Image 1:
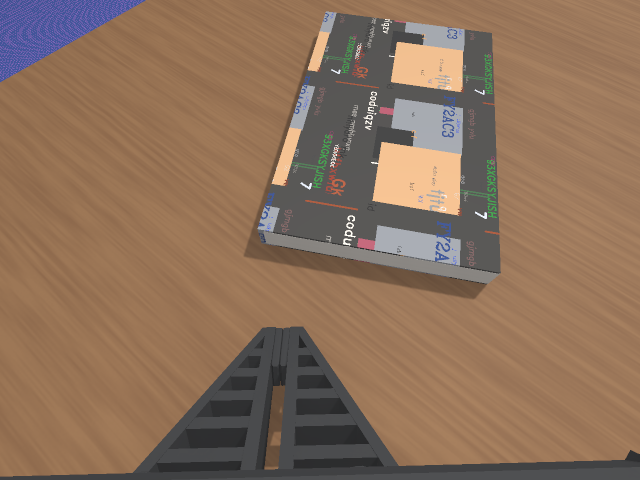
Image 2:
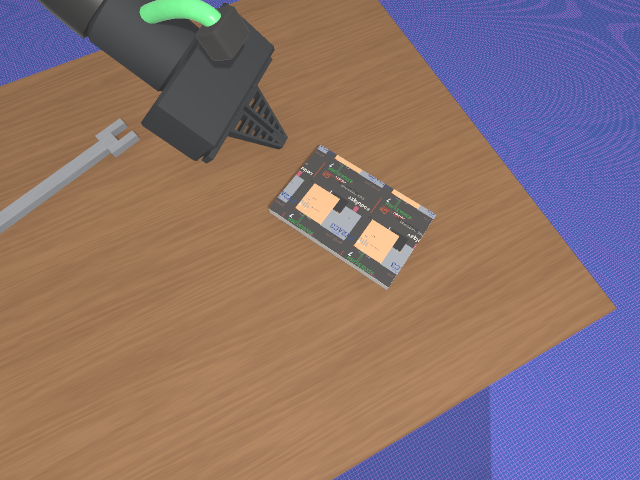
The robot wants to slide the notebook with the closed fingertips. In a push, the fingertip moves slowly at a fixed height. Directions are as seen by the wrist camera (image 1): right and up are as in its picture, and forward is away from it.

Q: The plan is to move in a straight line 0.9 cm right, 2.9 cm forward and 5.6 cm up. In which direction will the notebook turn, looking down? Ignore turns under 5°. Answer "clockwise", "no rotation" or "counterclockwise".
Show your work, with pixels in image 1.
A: The push goes from (283, 337) to (312, 182).
In image 1, it goes mostly up.
The center of mass is at (392, 124).
The push's line passes left of the center of mass.
Pushing up, left of the center of mass, turns it clockwise.
Answer: clockwise

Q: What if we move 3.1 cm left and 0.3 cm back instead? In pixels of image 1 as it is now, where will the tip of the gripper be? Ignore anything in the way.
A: (186, 339)

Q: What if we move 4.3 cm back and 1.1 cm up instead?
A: (263, 340)

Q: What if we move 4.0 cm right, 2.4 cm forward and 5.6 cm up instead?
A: (390, 180)

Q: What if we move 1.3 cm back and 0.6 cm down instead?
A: (279, 369)

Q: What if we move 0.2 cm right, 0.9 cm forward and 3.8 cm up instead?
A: (292, 223)
